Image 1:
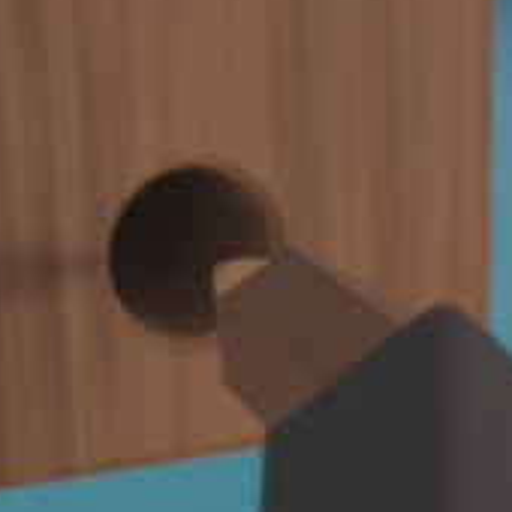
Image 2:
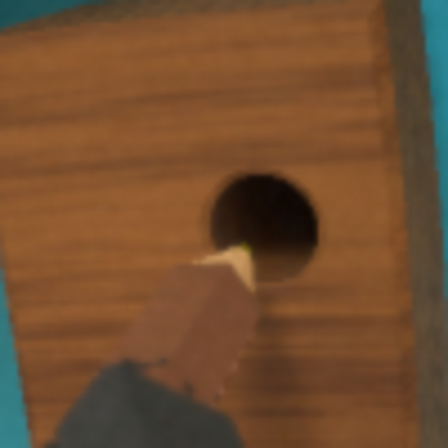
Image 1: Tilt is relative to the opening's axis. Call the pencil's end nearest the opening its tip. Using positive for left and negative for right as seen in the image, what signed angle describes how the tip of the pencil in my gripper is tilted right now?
-5°
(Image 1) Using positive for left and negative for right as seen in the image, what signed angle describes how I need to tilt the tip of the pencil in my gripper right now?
5°
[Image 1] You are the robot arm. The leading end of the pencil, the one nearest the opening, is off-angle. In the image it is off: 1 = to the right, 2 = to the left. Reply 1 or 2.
1
